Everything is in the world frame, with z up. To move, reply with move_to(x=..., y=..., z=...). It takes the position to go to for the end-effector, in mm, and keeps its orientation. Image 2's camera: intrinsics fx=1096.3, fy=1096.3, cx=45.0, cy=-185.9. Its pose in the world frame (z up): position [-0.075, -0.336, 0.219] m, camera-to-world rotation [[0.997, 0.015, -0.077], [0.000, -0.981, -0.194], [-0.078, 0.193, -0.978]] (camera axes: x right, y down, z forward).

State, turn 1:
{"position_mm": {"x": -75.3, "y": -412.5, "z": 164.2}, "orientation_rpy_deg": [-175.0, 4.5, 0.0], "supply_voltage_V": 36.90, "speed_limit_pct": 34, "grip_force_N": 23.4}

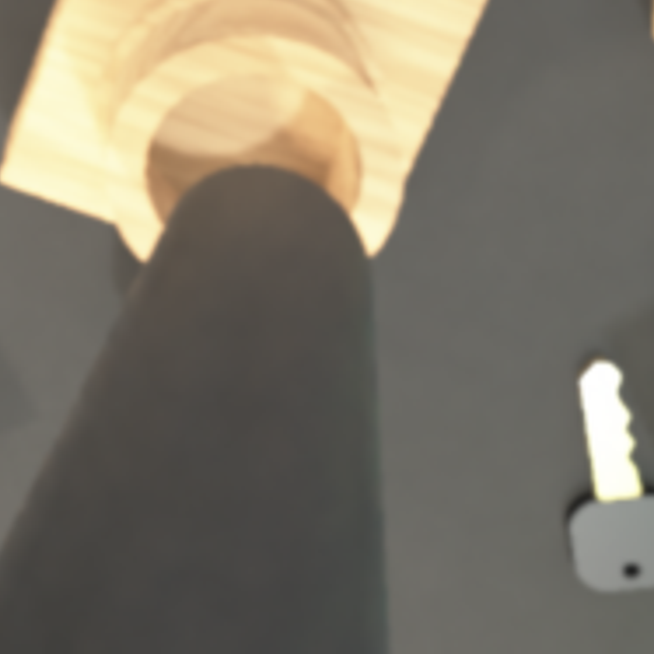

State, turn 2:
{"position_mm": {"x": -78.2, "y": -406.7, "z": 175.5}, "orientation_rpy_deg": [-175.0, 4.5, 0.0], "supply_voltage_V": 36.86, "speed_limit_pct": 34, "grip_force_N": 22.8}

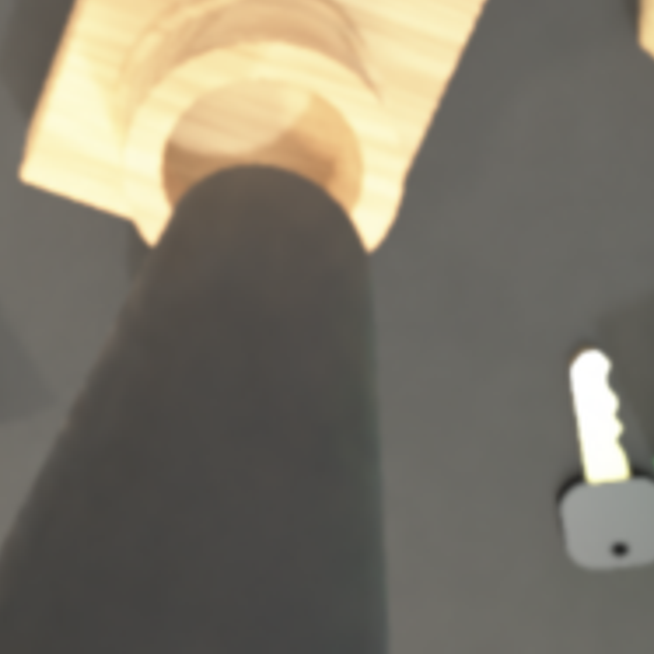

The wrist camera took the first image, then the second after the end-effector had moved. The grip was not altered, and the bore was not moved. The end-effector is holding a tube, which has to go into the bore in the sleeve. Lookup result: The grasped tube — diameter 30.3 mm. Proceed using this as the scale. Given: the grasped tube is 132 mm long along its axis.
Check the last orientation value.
[-175.0, 4.5, 0.0]
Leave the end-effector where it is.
move_to(x=-78.2, y=-406.7, z=175.5)
